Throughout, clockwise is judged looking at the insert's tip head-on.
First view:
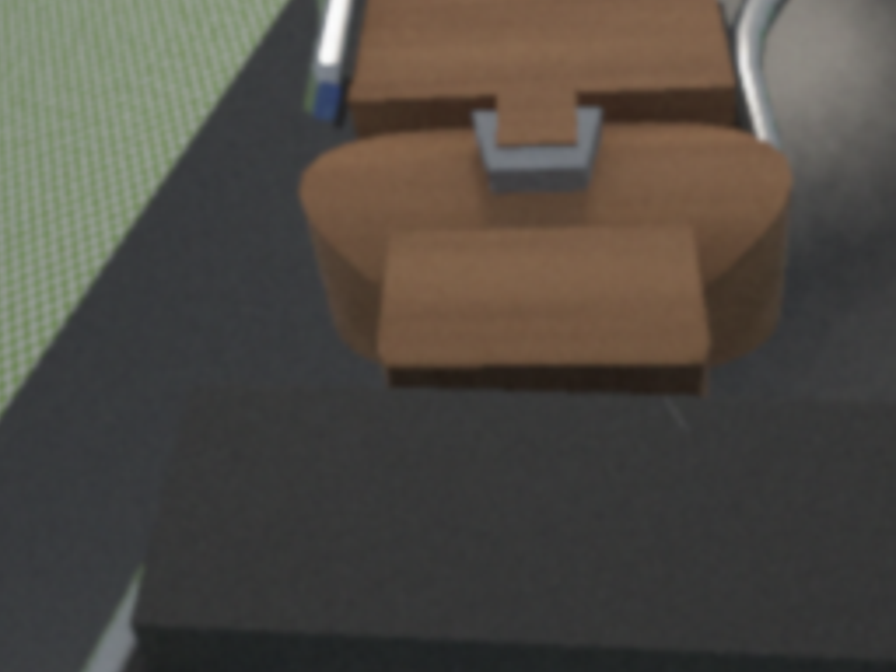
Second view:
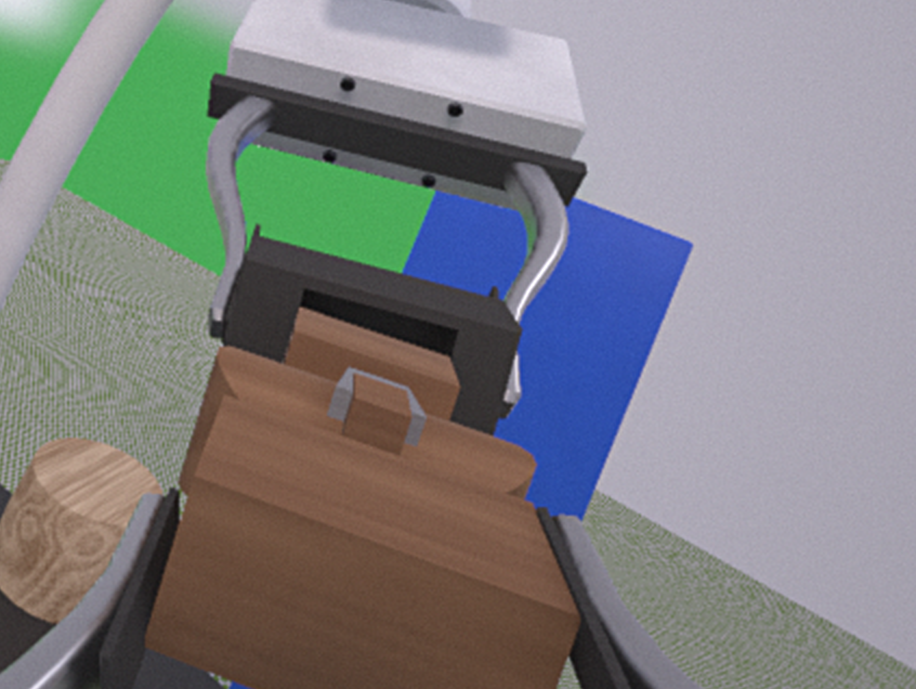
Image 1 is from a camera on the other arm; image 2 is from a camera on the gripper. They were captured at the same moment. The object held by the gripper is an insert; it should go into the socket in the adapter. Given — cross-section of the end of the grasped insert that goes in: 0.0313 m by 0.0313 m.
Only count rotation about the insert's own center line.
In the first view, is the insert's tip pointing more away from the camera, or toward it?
toward
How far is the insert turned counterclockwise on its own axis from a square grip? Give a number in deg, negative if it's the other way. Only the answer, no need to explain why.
18
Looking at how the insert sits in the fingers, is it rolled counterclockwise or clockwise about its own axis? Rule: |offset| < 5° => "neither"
counterclockwise
